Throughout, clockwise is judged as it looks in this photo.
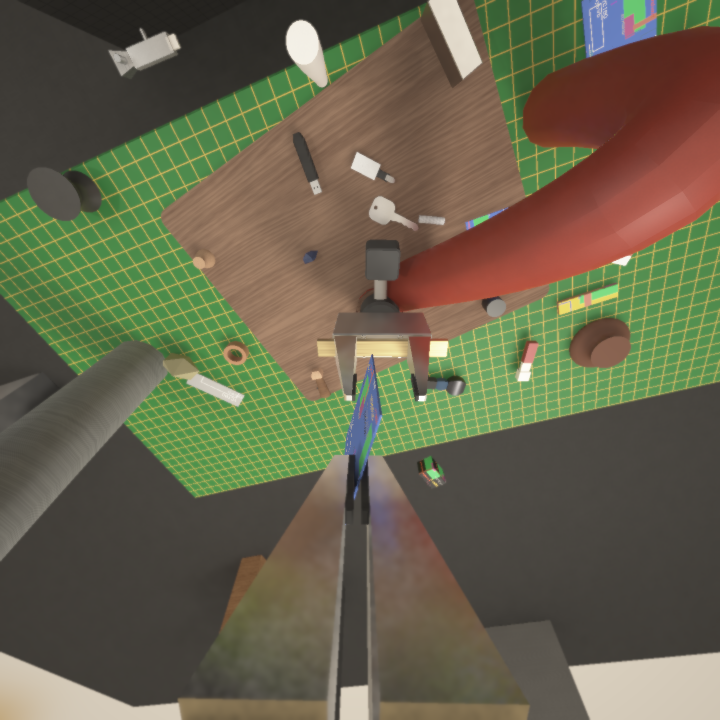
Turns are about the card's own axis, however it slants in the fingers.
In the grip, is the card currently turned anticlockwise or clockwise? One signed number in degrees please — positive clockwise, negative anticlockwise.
15
